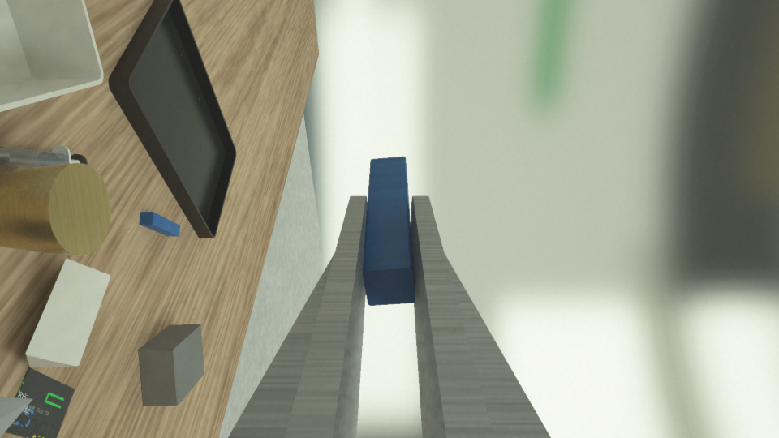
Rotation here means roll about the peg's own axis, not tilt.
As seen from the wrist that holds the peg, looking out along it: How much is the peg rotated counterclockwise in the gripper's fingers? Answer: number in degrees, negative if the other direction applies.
5
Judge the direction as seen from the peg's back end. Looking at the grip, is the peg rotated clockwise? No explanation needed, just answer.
No
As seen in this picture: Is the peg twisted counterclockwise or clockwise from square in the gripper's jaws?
Counterclockwise
